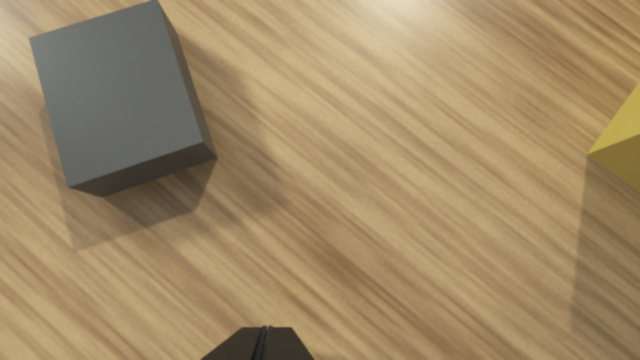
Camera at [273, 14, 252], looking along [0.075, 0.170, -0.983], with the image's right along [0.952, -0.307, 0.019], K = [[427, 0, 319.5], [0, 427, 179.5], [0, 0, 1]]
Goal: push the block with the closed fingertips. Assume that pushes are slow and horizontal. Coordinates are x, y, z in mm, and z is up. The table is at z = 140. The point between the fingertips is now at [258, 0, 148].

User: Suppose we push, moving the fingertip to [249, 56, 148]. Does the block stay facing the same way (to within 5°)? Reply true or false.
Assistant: false

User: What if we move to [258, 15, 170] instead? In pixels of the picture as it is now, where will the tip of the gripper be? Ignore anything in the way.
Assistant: [233, 281]
